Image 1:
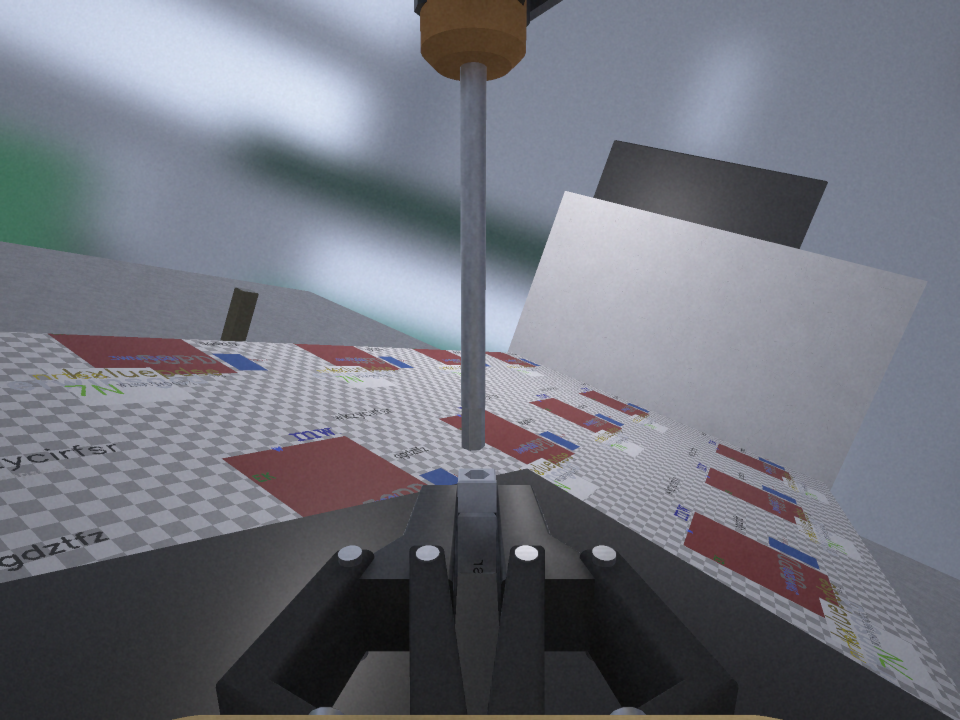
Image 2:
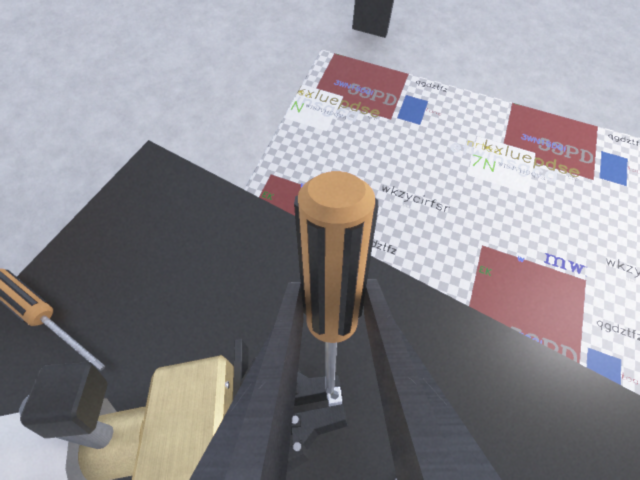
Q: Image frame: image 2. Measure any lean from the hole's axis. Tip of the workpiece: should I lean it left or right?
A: Right.
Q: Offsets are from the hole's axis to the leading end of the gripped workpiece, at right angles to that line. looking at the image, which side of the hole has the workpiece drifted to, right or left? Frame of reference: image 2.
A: left
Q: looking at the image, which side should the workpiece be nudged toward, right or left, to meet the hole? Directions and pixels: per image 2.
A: right
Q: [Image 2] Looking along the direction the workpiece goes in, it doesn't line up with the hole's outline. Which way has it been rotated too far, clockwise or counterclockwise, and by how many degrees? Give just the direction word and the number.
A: counterclockwise 11
